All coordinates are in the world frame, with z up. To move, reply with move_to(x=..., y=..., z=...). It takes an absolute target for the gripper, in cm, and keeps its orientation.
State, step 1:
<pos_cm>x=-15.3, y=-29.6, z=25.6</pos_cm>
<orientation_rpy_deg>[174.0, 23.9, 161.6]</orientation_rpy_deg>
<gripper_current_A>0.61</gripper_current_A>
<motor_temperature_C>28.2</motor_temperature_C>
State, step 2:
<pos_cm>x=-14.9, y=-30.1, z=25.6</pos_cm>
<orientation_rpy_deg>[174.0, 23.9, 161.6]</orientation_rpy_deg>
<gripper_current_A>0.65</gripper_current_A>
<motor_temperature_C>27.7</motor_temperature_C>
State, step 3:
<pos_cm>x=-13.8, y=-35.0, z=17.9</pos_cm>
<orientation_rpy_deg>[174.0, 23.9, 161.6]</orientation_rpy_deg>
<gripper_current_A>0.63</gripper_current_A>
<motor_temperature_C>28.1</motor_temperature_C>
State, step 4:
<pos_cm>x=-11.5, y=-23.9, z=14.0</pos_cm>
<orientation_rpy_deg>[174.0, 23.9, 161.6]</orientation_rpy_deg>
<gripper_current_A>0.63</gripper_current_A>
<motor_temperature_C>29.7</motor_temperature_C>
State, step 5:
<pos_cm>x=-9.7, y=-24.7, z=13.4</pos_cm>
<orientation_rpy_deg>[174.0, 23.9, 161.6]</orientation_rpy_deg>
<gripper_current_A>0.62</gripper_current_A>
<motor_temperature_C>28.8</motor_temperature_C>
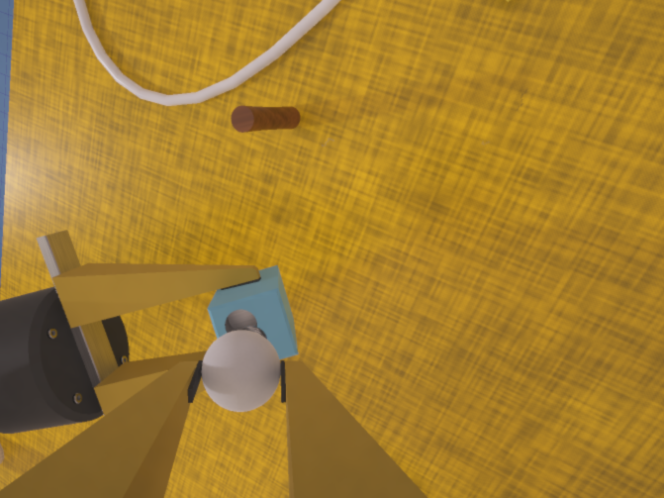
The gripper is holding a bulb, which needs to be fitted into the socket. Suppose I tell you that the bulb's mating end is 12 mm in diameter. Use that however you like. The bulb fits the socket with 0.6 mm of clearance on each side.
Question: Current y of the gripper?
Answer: -24.7 cm
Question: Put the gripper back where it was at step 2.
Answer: move_to(x=-14.9, y=-30.1, z=25.6)
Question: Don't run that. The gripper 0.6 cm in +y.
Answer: move_to(x=-9.7, y=-24.1, z=13.4)
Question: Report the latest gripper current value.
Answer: 0.62 A
